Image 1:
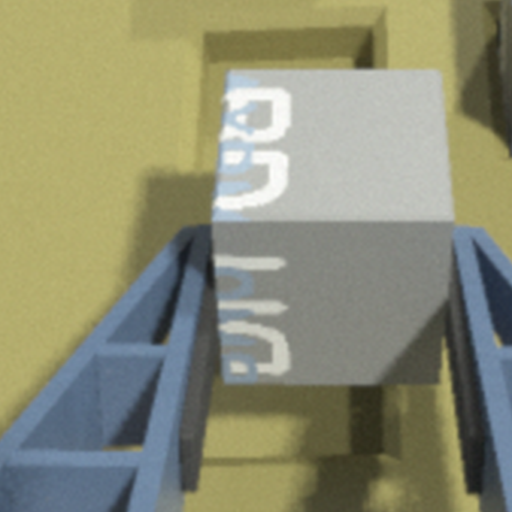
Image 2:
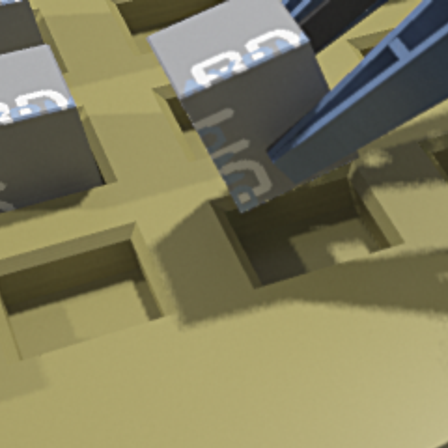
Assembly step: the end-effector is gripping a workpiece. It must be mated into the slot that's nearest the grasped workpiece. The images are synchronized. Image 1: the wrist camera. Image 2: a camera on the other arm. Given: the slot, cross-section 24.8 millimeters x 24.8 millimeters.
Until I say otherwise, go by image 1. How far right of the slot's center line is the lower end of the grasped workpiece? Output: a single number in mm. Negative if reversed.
7.0

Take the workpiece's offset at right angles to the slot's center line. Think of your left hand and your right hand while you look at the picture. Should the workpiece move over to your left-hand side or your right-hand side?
It should move over to the left-hand side.
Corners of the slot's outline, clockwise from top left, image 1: [183, 270], [379, 264], [383, 446], [170, 451]

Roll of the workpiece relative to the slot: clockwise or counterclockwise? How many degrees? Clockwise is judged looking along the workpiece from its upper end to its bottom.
0°
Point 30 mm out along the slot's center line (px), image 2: [275, 83]
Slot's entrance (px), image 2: [305, 221]
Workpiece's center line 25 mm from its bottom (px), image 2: [226, 40]

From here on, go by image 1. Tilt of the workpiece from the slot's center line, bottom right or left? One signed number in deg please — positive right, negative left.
-5

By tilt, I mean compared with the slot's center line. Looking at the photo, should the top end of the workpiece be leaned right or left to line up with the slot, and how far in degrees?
Left, 5°
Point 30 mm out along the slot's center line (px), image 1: [253, 213]

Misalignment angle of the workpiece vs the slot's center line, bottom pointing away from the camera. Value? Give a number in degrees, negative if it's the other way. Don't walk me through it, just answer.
-11

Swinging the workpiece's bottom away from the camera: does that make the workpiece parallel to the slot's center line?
Yes
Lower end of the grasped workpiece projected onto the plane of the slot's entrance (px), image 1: [337, 351]
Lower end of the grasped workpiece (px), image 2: [282, 155]
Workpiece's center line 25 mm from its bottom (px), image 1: [333, 142]
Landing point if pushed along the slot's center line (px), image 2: [292, 201]
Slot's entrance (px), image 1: [278, 354]
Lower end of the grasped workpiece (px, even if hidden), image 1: [332, 306]
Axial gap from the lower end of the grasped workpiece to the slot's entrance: 10.6 mm
